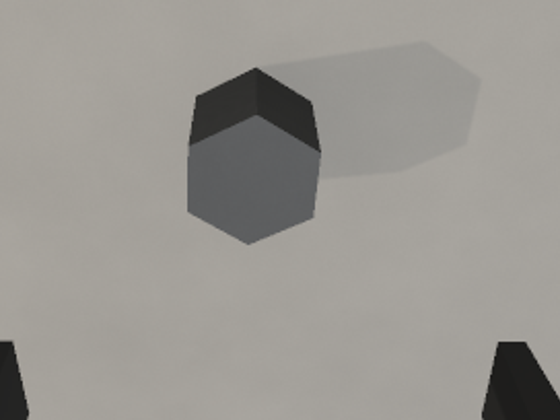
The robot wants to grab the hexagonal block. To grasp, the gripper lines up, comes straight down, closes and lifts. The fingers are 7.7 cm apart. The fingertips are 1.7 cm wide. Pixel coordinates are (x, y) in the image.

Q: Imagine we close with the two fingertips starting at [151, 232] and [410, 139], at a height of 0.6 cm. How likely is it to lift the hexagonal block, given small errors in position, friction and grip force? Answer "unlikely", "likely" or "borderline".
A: borderline
